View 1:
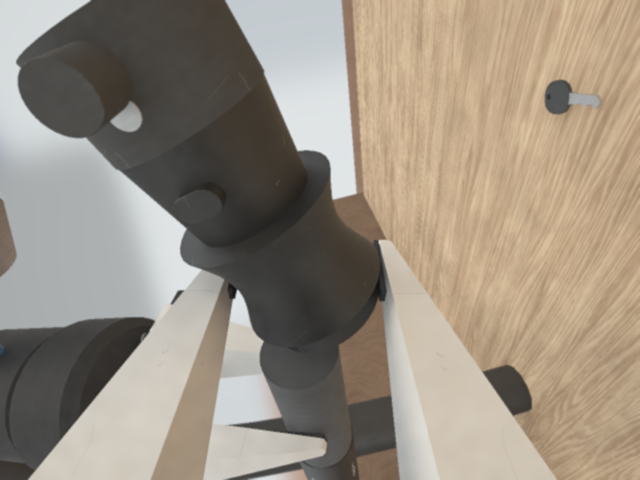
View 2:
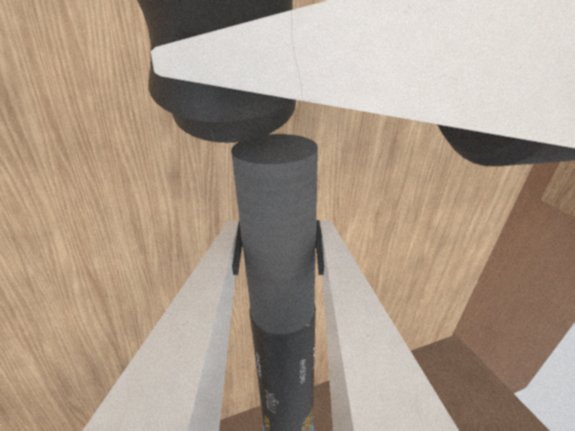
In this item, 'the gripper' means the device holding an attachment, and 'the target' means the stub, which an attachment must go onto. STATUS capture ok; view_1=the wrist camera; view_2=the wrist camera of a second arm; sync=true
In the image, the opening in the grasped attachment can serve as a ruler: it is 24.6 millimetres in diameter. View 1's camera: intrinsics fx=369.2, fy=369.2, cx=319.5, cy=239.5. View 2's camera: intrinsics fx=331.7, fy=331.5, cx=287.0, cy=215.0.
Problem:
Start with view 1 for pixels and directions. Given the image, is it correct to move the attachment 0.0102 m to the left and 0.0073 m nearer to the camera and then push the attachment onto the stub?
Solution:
Not yet. Swing the attachment's back end 19° to the right and 7° nearer to the camera, pivoting on its leading end. Then make that move, and push it straight on.
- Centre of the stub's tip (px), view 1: (298, 350)
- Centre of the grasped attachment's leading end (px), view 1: (324, 301)
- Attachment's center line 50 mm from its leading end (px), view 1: (219, 156)
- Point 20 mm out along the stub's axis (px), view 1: (286, 307)
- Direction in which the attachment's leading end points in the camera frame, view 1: [0.45, 0.70, 0.56]
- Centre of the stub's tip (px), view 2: (274, 147)
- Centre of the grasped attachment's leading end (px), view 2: (234, 103)
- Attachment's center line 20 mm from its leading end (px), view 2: (222, 23)
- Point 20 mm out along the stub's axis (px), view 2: (270, 64)
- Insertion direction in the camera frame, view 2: [0.03, 0.85, 0.52]
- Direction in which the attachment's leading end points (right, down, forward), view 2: [0.01, 0.62, 0.78]
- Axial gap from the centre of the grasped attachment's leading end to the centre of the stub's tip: 0.0098 m
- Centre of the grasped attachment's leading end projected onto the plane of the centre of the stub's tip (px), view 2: (238, 139)
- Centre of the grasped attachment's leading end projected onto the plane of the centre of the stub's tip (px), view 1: (328, 322)
